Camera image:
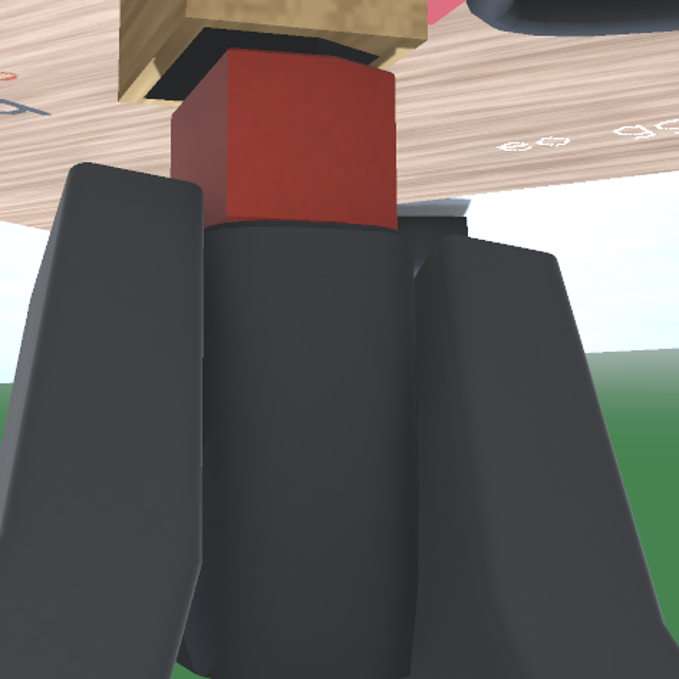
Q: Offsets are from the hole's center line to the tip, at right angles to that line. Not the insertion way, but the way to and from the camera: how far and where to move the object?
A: 0.7 mm closer to the camera
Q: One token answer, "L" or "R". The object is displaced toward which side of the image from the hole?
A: R
